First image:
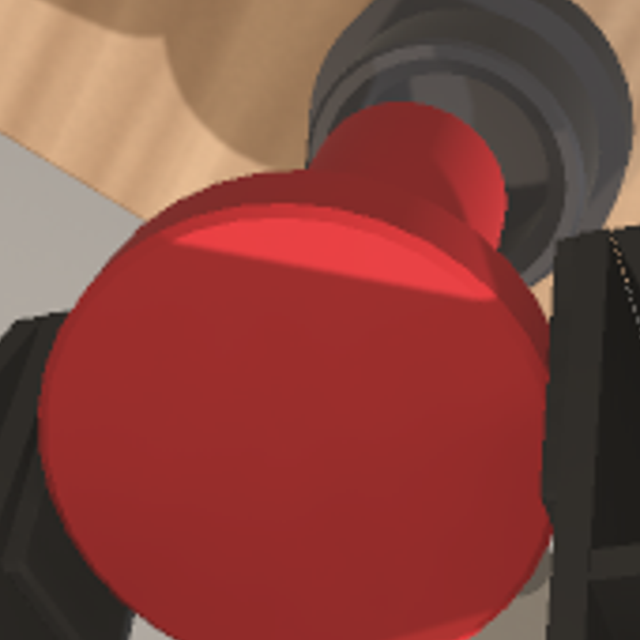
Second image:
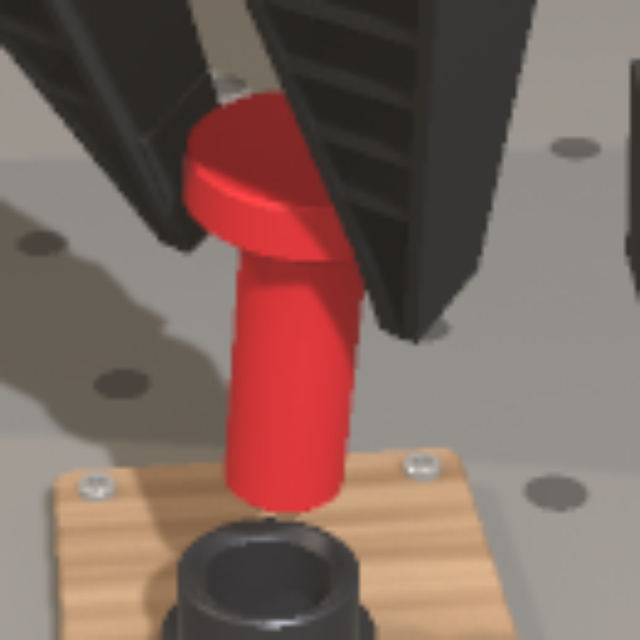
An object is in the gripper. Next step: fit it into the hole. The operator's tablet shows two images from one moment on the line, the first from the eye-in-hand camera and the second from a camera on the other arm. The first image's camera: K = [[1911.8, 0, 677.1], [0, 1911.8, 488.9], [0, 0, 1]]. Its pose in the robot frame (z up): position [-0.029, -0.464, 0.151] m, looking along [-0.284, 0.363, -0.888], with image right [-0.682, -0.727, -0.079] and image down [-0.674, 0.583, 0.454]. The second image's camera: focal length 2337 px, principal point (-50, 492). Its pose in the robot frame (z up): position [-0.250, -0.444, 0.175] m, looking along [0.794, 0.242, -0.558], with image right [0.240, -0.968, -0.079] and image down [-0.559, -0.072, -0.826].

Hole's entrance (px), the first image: (443, 180)
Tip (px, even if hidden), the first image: (409, 194)
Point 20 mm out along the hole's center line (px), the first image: (383, 280)
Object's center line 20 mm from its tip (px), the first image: (366, 300)
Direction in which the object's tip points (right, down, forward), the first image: [-0.01, -0.44, 0.90]
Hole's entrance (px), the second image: (267, 568)
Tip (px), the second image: (283, 482)
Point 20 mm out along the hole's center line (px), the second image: (267, 415)
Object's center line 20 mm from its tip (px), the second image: (296, 328)
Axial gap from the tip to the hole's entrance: 10.3 mm
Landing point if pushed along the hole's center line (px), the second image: (282, 559)
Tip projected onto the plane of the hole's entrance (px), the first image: (439, 148)
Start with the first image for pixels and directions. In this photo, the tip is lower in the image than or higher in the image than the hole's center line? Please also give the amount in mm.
2.3 mm higher
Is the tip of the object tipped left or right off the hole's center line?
Left
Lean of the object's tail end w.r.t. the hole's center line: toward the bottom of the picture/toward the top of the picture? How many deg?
1° up
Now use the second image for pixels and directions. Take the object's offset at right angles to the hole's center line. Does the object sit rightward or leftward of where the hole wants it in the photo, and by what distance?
Rightward, 1.7 mm
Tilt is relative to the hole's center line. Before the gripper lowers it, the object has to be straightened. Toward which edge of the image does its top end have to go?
Left
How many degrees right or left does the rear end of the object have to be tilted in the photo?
4° left.
